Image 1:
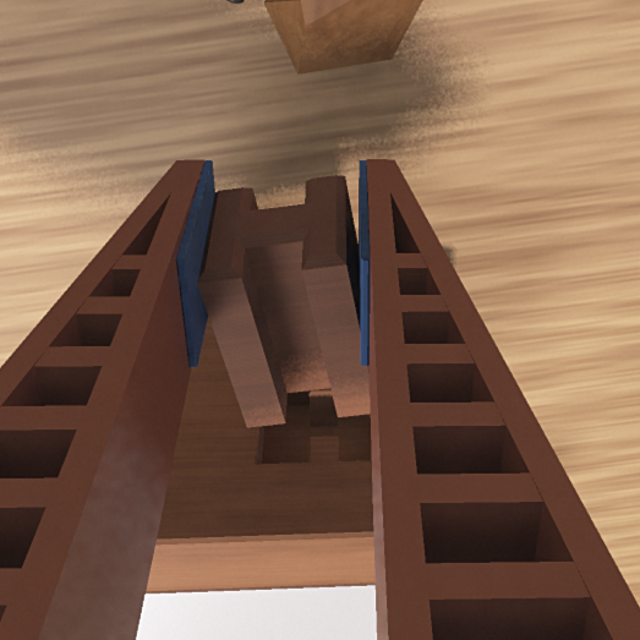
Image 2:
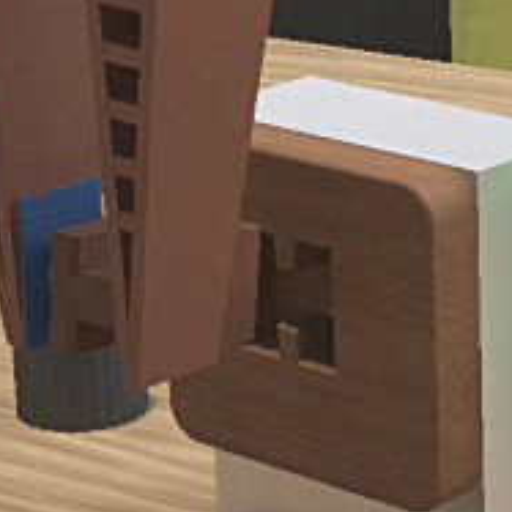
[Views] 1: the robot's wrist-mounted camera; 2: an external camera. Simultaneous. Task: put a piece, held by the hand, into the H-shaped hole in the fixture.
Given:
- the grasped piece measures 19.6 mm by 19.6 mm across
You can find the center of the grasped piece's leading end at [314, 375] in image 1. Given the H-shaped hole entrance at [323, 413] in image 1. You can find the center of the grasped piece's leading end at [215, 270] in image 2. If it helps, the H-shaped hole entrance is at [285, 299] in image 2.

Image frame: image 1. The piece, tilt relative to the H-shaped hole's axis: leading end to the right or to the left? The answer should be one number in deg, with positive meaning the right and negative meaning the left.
9

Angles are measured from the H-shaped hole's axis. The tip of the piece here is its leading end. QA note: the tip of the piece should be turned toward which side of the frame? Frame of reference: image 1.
Left

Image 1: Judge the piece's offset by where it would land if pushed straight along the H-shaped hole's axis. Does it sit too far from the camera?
No.

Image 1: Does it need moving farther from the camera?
Yes.

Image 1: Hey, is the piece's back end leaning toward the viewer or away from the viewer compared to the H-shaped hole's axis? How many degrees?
toward, 7°

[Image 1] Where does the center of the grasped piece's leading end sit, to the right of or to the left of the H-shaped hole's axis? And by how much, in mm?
left, 1 mm

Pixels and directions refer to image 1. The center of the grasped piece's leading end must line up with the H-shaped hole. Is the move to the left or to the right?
right

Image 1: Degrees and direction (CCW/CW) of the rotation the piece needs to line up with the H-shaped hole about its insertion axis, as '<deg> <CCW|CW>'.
2 CCW

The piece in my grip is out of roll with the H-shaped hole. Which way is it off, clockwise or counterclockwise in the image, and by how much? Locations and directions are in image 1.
Clockwise, by 2°.
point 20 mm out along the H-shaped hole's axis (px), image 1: [321, 323]
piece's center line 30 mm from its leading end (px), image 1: [276, 230]
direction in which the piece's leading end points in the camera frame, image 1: [0.14, 0.79, 0.60]
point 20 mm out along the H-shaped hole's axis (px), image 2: [202, 329]
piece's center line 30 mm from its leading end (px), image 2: [100, 300]
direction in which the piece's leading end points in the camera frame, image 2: [0.50, -0.17, 0.85]
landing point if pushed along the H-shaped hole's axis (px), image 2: [288, 246]
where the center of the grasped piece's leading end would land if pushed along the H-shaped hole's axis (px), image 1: [316, 455]
